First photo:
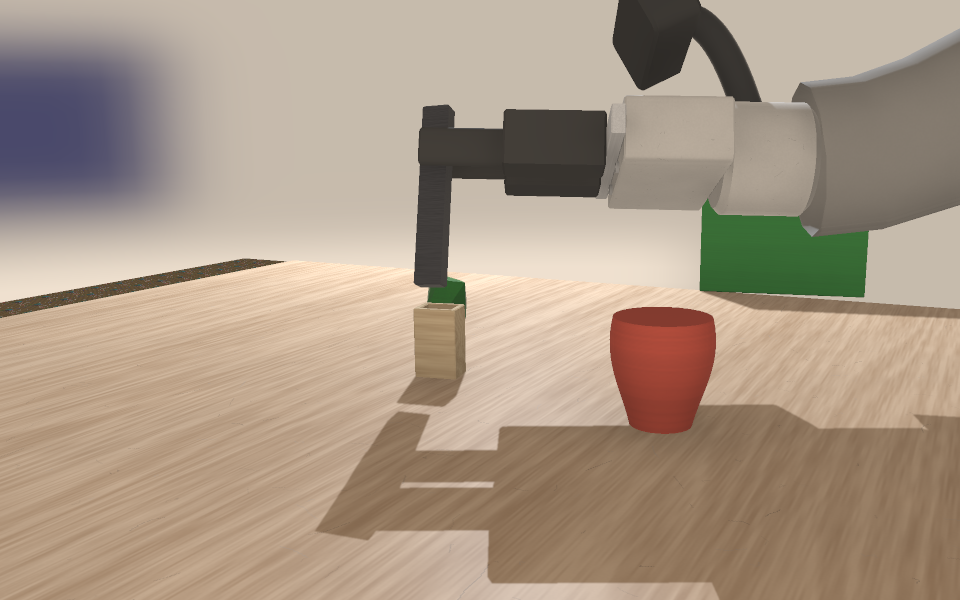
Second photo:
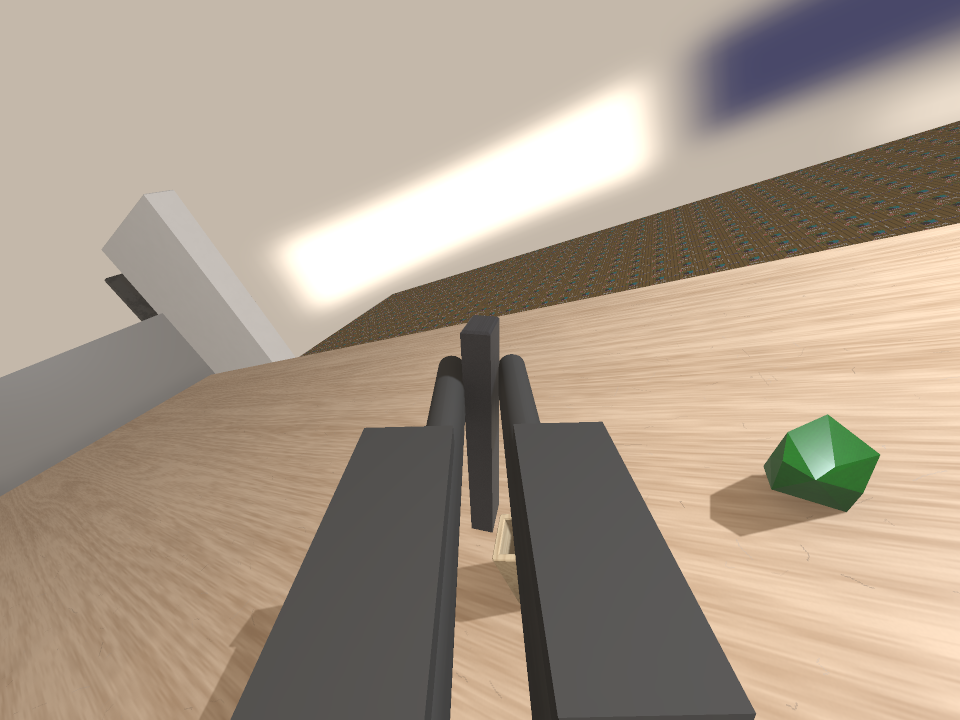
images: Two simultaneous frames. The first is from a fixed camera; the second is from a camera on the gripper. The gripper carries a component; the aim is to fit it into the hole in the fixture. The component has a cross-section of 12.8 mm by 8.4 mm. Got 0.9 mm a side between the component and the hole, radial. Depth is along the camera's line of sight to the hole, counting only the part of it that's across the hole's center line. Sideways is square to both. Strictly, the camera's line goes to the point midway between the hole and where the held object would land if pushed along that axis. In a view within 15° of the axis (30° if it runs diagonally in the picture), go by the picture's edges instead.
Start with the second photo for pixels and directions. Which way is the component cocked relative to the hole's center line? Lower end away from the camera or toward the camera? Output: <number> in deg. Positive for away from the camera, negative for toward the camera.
+10
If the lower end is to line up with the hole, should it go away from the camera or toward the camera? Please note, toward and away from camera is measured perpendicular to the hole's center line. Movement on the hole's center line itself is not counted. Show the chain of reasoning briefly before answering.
The second photo: lower end at [485, 517], hole at [513, 535]
The first photo: lower end at [430, 286], hole at [439, 306]
Let g be the gap along the axis, d the offset away from the second photo's camera, and s the offset to the right in the second photo
s ≈ -6.2 mm
In the second photo it looks 11.0 mm out along the axis: 0.61 g + 0.79 d + 0.03 s = 11.0
In the first photo it looks 9.2 mm out along the axis: 0.98 g - 0.05 d + 0.18 s = 9.2
Solving: g = 10.8 mm, d = 5.8 mm
Final answer: toward
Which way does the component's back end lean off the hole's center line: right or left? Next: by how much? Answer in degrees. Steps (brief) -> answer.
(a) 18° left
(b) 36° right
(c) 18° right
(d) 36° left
Lower end at [485, 517]
50 mm back along its center line: [483, 419]
If it were straight, that would be at [432, 424]
The difference has a component of 46.3 px right
At about 3.01 px/mm, that's 46.3 / 3.01 = 15.4 mm
Its back end leans asin(15.4 / 50) = 18° that way, so its lower end points left
Final answer: c
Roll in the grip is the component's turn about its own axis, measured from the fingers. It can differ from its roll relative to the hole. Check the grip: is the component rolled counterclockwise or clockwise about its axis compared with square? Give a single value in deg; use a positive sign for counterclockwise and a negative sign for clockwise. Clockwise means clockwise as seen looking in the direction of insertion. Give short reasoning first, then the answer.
Across its lower end, its midline runs from [477, 515] to [494, 518]
Square in the fingers, that would run from [477, 517] to [494, 516]
So it's rolled about 14° clockwise
Final answer: -14
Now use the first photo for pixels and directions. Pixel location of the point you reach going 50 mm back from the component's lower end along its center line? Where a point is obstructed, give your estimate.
[435, 178]
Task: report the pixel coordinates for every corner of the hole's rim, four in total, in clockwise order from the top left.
[420, 307], [428, 303], [457, 304], [450, 309]
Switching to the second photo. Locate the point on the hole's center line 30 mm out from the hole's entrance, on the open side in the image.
[486, 485]
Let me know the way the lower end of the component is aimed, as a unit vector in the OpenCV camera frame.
[0.03, 0.88, 0.48]
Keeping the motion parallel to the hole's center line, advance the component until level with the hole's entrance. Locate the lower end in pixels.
[495, 533]
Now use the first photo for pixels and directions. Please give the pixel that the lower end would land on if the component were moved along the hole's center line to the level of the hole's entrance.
[430, 309]
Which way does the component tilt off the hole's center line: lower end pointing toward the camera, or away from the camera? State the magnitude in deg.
toward, 20°
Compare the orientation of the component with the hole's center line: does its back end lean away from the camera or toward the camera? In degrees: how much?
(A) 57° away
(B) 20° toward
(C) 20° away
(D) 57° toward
C
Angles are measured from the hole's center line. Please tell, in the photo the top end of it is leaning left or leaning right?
right
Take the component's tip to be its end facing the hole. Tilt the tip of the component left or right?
Right
